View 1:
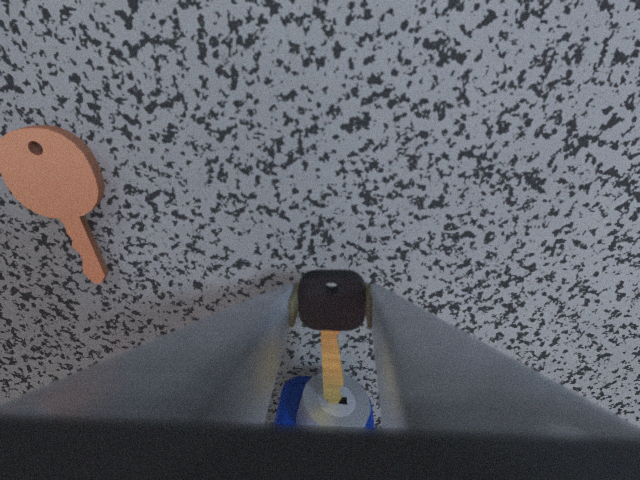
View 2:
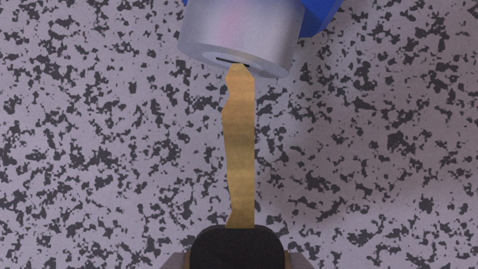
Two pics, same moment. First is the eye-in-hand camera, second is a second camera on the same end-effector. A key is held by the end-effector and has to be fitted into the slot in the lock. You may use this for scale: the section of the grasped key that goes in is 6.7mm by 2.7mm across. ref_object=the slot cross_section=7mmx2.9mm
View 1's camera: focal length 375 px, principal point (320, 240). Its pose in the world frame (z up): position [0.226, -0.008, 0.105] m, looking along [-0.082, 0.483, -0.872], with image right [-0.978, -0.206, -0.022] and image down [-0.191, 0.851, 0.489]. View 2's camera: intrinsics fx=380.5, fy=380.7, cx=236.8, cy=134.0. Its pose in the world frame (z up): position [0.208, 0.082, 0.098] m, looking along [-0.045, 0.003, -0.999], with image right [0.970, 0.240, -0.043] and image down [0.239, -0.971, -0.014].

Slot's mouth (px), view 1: (337, 399)
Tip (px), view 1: (334, 400)
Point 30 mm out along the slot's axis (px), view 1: (360, 334)
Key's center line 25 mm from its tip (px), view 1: (332, 344)
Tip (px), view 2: (237, 64)
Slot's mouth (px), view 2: (232, 62)
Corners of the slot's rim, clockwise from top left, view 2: (215, 56), (249, 64), (249, 67), (216, 59)
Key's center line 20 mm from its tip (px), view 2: (237, 164)
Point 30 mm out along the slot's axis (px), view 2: (197, 206)
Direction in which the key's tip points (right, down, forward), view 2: [0.00, -1.00, 0.01]
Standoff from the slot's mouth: 0.4 mm
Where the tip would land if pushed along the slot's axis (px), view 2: (237, 62)
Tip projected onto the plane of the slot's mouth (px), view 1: (333, 401)
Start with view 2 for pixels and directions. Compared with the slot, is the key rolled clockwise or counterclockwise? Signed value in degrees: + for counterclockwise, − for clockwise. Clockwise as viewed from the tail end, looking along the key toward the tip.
-3
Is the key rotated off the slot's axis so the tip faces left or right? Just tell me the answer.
Left
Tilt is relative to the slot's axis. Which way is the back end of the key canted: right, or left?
It's canted right.
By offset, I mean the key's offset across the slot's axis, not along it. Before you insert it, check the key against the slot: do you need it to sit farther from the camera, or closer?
Farther
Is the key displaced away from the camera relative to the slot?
No
